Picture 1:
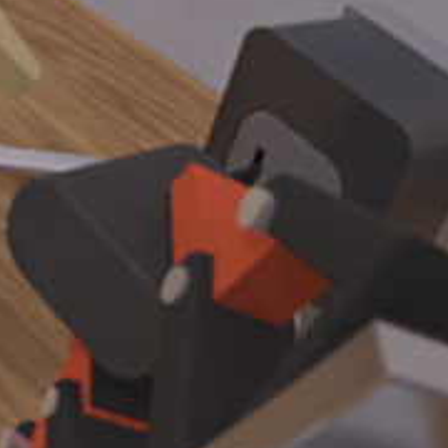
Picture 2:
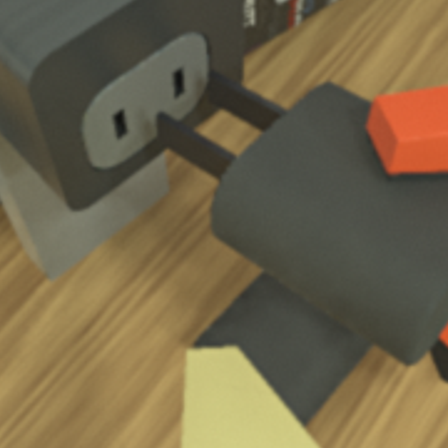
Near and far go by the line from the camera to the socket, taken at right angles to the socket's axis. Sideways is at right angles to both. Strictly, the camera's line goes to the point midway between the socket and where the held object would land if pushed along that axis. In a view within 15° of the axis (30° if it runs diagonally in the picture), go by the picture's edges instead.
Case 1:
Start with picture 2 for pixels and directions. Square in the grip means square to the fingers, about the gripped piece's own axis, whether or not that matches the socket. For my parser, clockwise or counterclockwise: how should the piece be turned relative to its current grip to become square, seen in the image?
clockwise

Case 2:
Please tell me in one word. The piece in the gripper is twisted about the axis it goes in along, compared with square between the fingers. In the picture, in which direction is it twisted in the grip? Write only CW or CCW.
CCW

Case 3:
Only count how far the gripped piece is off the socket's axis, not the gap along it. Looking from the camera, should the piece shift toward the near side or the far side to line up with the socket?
Near side

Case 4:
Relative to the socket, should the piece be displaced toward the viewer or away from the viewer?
Toward the viewer

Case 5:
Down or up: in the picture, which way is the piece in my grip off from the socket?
up

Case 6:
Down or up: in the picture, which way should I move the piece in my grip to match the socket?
down

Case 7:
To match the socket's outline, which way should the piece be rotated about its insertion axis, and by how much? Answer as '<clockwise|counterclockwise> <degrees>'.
counterclockwise 7

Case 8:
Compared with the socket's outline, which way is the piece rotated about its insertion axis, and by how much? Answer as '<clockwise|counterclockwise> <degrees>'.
clockwise 7

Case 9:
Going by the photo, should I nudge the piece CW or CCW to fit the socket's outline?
Nudge it 7° CCW.

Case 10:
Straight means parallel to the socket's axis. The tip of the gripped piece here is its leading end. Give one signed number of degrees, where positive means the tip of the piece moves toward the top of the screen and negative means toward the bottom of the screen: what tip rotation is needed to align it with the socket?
10
